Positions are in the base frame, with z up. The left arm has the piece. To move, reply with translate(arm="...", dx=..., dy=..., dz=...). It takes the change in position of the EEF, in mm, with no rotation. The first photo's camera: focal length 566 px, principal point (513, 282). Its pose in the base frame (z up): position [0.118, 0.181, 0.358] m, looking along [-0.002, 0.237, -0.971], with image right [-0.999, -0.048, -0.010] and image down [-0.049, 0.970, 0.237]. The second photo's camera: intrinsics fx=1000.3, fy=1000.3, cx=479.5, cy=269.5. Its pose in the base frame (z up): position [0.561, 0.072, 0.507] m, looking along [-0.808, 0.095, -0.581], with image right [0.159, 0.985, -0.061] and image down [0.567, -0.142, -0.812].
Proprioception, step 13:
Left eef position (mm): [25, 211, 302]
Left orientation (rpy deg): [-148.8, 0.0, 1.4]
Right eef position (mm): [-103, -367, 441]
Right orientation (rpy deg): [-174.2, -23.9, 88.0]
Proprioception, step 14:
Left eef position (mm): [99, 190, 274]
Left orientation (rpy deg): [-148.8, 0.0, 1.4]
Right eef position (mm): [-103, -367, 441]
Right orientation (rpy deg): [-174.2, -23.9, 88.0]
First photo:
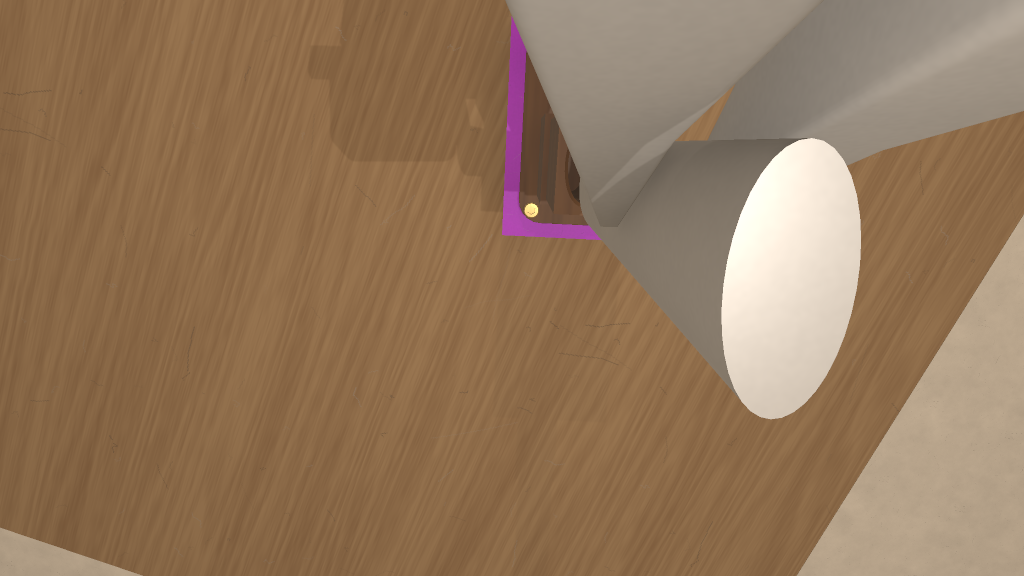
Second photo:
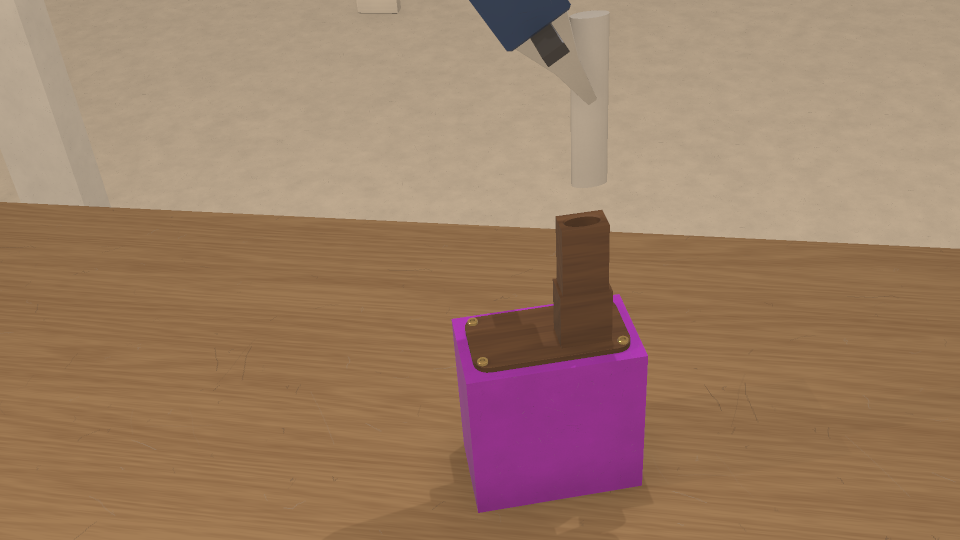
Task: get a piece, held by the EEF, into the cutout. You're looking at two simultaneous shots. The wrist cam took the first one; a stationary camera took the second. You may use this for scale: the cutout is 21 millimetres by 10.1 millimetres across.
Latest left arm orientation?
[-148.8, 0.0, 1.4]
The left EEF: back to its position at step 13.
translate(arm="left", dx=-74, dy=21, dz=28)
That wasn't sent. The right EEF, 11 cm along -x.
translate(arm="right", dx=-110, dy=0, dz=0)
